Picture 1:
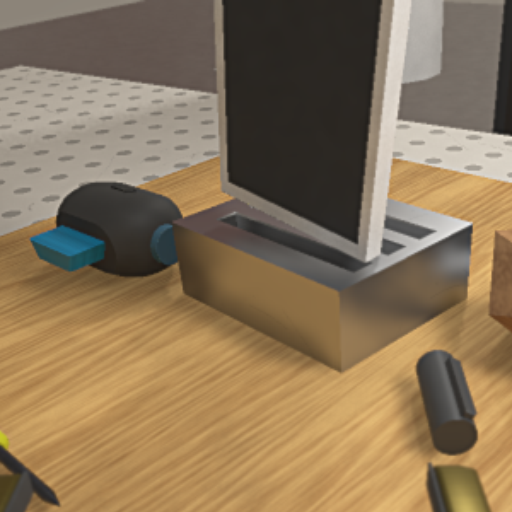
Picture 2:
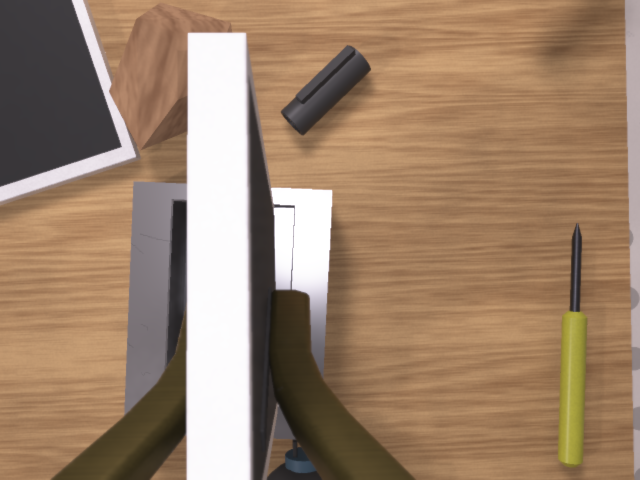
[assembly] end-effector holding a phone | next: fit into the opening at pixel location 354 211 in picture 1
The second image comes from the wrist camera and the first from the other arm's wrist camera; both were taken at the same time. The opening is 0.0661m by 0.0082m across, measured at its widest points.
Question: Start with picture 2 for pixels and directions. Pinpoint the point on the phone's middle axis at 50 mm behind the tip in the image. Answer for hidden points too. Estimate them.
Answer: (255, 304)
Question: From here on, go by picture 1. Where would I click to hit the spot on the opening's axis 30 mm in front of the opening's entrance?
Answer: (352, 124)
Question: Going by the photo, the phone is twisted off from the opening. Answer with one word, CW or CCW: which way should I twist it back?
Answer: CW
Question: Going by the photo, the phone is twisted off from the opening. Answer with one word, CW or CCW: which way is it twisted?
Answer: CCW
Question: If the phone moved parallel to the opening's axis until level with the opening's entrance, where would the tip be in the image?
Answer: (297, 235)
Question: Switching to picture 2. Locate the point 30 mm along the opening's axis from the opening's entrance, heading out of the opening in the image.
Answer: (160, 314)
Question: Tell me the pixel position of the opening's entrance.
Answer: (181, 301)
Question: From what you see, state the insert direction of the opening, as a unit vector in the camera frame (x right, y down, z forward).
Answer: [-0.03, -0.02, 1.00]
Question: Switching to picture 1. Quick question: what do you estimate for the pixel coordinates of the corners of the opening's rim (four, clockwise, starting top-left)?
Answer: (283, 194), (298, 188), (435, 231), (419, 238)
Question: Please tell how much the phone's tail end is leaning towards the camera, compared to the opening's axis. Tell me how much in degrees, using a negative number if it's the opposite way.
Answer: +6
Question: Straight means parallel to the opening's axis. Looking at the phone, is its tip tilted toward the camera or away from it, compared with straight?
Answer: away
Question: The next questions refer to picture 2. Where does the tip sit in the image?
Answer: (264, 307)
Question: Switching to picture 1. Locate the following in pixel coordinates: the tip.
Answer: (296, 221)
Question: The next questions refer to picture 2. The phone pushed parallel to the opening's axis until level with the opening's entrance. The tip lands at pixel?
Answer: (265, 305)
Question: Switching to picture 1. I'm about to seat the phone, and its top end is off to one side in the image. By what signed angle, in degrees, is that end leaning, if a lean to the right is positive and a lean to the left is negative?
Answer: 6°
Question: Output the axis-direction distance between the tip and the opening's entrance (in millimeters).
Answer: 4.9 mm
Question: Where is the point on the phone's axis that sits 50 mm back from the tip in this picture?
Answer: (302, 63)
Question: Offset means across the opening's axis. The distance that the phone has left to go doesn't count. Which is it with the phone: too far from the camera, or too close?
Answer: Too close to the camera, 19.3 mm.
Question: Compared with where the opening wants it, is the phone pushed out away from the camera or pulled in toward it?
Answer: Pulled in
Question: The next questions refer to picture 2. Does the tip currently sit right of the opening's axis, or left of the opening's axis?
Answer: right
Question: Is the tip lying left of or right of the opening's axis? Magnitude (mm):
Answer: right, 27.7 mm
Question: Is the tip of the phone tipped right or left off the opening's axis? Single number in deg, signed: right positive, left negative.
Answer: -1
